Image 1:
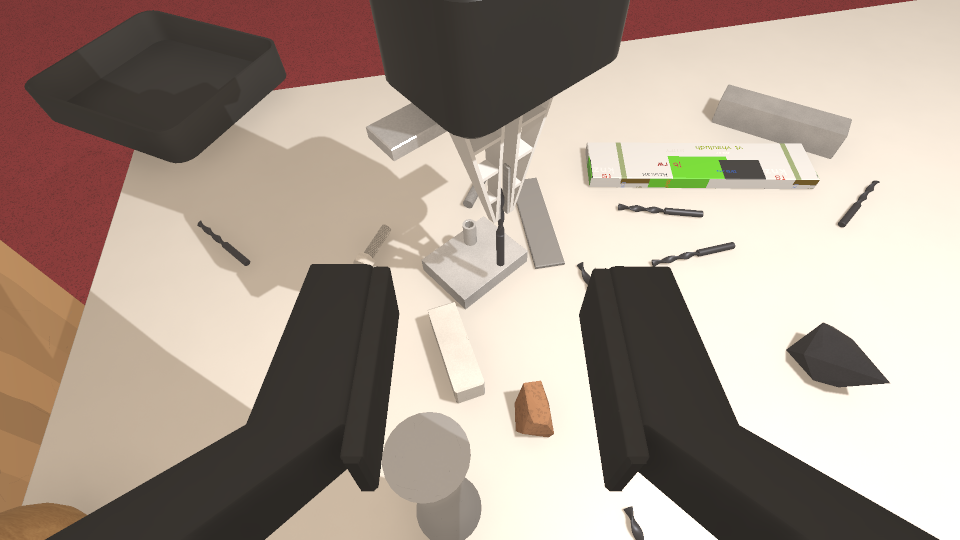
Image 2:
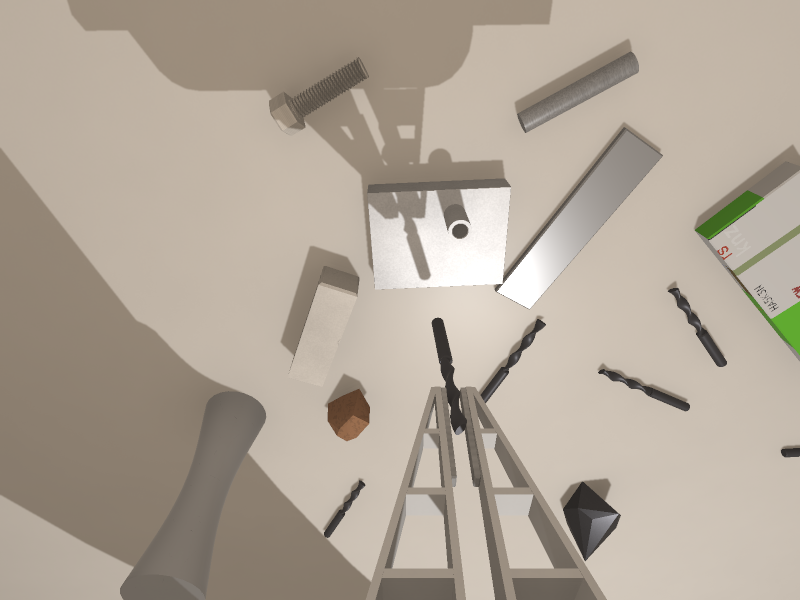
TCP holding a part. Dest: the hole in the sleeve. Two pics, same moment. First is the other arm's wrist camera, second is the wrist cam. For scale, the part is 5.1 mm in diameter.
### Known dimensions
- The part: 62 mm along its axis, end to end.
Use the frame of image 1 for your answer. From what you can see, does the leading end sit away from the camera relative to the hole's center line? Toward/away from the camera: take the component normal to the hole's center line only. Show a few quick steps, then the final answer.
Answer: Image 1: leading end at (500, 263), hole at (469, 224)
Image 2: leading end at (437, 322), hole at (460, 231)
Let g be the gap along the axis, d the offset away from image 1's camera, and s the offset to the right in image 1
s ≈ 19.3 mm
In image 1 it looks -25.9 mm out along the axis: 0.66 g + 0.75 d - 0.03 s = -25.9
In image 2 it looks 32.8 mm out along the axis: 0.41 g - 0.47 d + 0.78 s = 32.8
Solving: g = 2.3 mm, d = -35.8 mm
Answer: No
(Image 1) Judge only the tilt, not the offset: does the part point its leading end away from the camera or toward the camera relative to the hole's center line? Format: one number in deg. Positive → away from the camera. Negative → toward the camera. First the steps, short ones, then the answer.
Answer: If it were straight, the part would be seen about 37° from end-on
It's seen about 39° from end-on
Its rear end leans 39 - 37 = 2° away from the camera, so its leading end points toward the camera
Answer: -2
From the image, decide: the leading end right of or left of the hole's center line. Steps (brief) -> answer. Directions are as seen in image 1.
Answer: Leading end at (500, 263), hole at (469, 224)
Gap along the axis ≈ 2.4 mm
Pushed straight in, it lands at (500, 265)
Its miss has a component of 29.7 px right
Scale that way ≈ 1.54 px/mm
Offset = 29.7 / 1.54 = 19.3 mm
Answer: Right
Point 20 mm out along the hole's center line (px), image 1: (467, 203)
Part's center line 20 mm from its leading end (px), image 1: (500, 242)
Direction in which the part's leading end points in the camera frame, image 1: [0.03, 0.62, 0.78]
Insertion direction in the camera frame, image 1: [0.03, 0.58, 0.81]
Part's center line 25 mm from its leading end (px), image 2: (445, 357)
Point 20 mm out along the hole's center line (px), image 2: (467, 254)
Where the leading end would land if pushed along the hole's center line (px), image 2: (436, 319)
